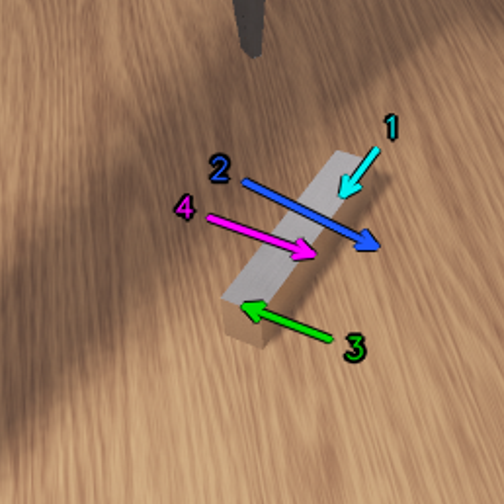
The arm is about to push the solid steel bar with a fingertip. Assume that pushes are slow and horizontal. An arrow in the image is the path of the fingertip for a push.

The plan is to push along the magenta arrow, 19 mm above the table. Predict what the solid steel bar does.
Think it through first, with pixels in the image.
The push goes from (209, 217) to (311, 254).
In the image, it goes mostly right.
The center of mass is at (301, 244). Projected to the push's height, it's at (301, 238).
The push's line passes below the center of mass.
Pushing right, below the center of mass, turns it counterclockwise.
Answer: It slides, and turns counterclockwise by about 25° (seen from above).
